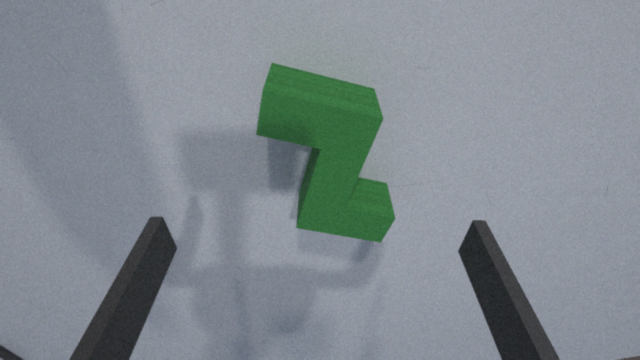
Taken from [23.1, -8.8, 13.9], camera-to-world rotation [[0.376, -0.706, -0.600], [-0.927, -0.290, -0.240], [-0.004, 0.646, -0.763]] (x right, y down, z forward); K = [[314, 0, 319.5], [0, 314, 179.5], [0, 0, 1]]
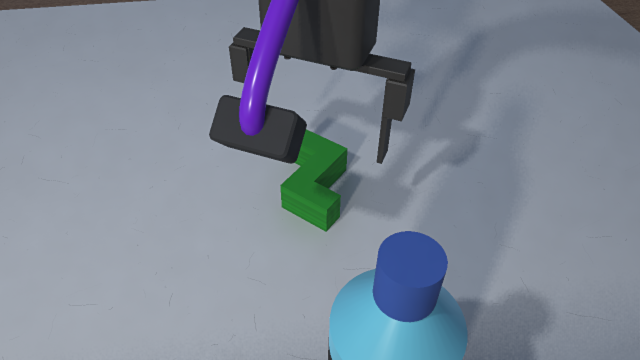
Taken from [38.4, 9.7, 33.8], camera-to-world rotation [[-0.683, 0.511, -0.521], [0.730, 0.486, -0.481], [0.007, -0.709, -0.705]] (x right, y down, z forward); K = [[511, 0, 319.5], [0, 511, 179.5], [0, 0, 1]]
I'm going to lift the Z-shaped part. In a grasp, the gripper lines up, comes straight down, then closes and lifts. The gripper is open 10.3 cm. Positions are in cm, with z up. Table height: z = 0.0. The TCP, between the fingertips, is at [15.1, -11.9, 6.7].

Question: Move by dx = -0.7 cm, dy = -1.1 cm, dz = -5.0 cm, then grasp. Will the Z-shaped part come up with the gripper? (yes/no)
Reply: yes

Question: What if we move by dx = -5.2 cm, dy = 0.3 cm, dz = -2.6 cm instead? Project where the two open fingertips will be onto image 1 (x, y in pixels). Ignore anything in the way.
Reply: [174, 251] and [375, 253]

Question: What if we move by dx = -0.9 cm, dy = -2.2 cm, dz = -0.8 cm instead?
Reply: [232, 243] and [485, 245]

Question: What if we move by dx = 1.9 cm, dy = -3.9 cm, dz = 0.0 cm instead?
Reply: [295, 225] and [592, 228]
